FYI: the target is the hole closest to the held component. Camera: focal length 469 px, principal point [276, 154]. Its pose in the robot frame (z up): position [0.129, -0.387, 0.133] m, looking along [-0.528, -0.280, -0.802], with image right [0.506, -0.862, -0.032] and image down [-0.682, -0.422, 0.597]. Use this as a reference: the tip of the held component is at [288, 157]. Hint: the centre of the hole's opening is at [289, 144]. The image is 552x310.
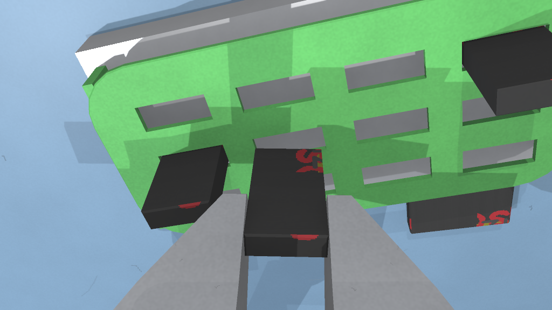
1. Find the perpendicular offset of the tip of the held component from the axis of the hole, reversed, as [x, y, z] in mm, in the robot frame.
[2.7, 1.2, 0.0]

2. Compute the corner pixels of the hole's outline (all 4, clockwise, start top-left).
[252, 139], [321, 126], [326, 149], [259, 161]

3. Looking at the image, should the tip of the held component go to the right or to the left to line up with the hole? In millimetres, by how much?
0 mm

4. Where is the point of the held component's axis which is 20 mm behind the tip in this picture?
[287, 201]

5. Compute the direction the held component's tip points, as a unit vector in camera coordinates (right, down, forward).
[0.03, -0.54, 0.84]

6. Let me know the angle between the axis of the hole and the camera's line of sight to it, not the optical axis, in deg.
35.4

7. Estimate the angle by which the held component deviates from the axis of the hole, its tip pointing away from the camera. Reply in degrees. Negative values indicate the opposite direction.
4.2

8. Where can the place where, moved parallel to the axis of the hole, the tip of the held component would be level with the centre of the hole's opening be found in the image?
[288, 152]

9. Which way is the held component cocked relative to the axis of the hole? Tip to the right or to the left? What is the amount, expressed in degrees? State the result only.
0.2 degrees right

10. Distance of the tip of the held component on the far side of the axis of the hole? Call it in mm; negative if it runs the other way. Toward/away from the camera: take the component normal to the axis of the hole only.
3

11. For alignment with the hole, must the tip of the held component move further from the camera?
No

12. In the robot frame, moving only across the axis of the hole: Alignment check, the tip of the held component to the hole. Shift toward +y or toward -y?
+y

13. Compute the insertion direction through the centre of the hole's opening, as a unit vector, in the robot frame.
[0.00, 0.00, -1.00]

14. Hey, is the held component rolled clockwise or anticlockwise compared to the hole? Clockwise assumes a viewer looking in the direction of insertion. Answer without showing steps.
Clockwise

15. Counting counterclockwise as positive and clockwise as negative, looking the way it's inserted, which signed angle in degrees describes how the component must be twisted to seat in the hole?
13.0°

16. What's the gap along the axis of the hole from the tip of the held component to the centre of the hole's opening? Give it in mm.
2 mm
